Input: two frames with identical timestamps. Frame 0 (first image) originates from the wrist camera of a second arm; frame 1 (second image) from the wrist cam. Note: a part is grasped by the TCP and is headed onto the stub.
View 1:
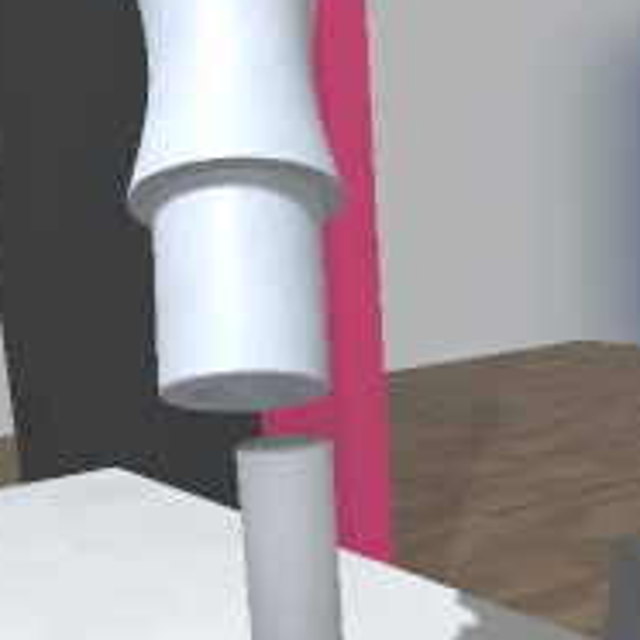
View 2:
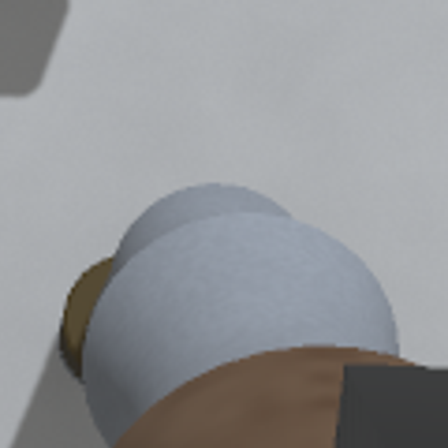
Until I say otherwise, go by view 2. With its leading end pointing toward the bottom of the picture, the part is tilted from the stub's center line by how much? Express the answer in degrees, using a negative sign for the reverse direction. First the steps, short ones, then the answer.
Leading end at x=211, y=282
30 mm back along its center line: x=251, y=400
If it were straight, that would be at x=259, y=247
The difference has a component of 151.3 px toward the bottom of the picture
At about 13.29 px/mm, that's 151.3 / 13.29 = 11.4 mm
Its top leans asin(11.4 / 30) = 22° that way, so its leading end points toward the top of the picture
Answer: -22
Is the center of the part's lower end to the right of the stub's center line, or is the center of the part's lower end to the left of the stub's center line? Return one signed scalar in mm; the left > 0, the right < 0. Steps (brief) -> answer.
Leading end at x=211, y=282, stub at x=164, y=285
Gap along the axis ≈ 6.1 mm
Pushed straight on, it lands at x=204, y=287
Its miss has a component of 39.7 px to the right
Scale that way ≈ 9.99 px/mm
Offset = 39.7 / 9.99 = 4.0 mm
Answer: -4.0
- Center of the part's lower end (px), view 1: x=244, y=393
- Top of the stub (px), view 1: x=283, y=444
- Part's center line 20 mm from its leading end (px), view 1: x=237, y=224
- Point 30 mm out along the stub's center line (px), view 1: x=263, y=173
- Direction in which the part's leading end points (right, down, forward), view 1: [0.05, 0.99, -0.12]
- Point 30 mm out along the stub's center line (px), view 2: x=196, y=253
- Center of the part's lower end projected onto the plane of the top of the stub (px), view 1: x=248, y=445
